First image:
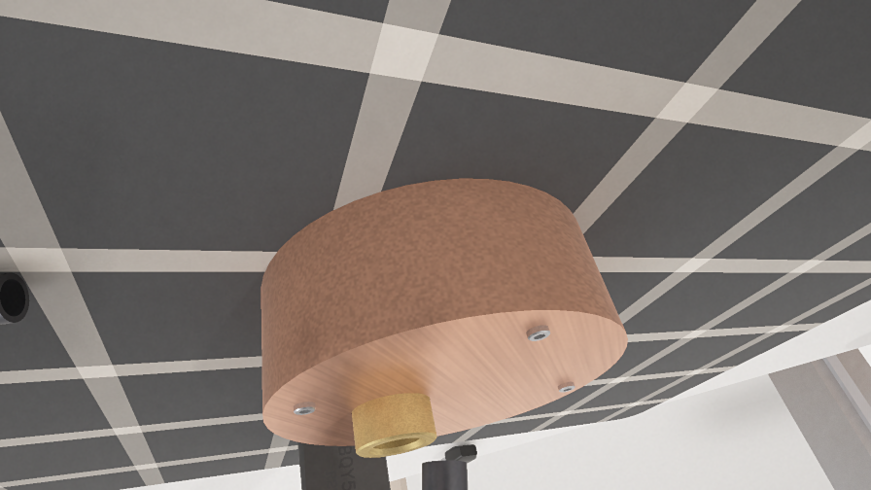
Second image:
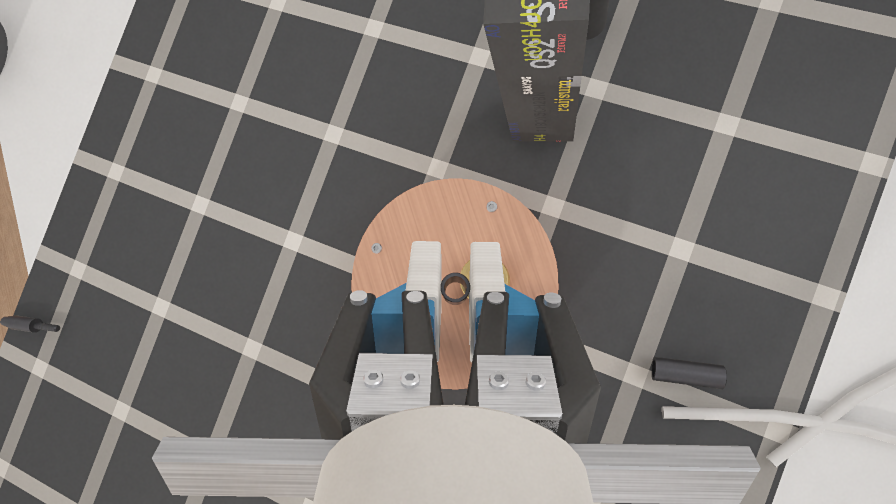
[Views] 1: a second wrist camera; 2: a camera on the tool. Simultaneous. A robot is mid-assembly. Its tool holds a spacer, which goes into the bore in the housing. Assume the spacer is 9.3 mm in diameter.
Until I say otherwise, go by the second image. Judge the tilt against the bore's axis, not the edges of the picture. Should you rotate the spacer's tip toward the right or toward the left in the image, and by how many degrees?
Toward the right, 11°
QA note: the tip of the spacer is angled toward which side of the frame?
Left
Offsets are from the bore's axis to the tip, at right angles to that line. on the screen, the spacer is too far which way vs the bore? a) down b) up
a
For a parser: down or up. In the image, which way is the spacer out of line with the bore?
down
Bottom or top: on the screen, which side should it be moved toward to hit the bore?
top
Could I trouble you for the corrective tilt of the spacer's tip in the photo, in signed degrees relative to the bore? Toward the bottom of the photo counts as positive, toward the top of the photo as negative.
-2°
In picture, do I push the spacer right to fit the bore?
Yes
